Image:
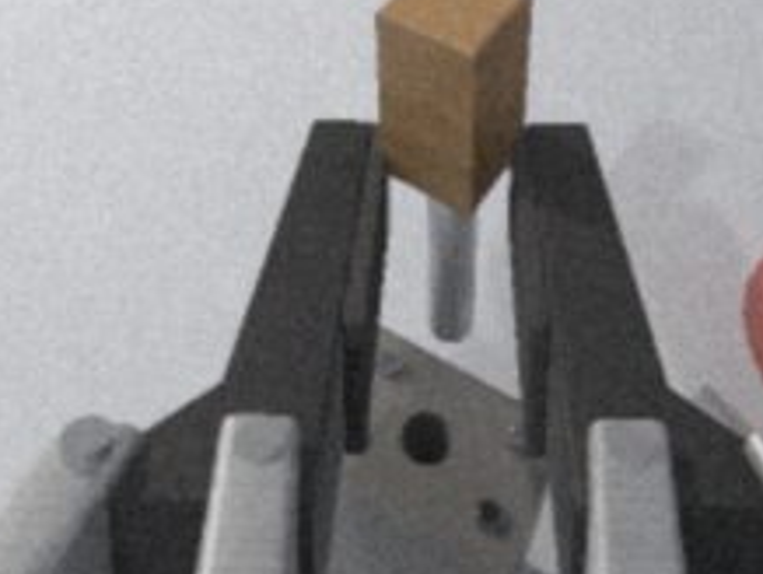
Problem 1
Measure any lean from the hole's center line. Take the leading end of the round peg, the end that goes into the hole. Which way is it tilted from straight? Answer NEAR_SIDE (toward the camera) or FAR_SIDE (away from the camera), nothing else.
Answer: FAR_SIDE
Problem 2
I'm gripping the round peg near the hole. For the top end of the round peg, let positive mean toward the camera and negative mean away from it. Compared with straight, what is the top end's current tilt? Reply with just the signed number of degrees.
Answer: 1.7
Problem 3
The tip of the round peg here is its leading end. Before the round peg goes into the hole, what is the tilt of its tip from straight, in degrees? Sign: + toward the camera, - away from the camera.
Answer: -1.7°
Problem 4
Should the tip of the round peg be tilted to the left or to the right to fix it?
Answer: The tip should be tilted to the left.
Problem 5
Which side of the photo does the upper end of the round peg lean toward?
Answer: The left.
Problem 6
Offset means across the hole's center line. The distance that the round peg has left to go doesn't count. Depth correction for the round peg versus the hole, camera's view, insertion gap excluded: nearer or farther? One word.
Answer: nearer
